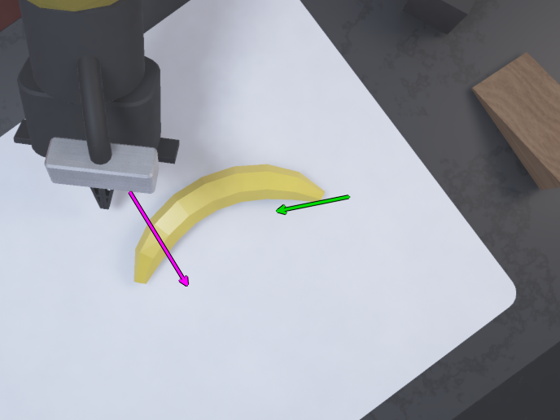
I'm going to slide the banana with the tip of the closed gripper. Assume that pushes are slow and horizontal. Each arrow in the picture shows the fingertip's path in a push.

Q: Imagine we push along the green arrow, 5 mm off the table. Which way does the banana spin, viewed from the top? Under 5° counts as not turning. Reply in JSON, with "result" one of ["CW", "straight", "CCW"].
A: {"result": "straight"}
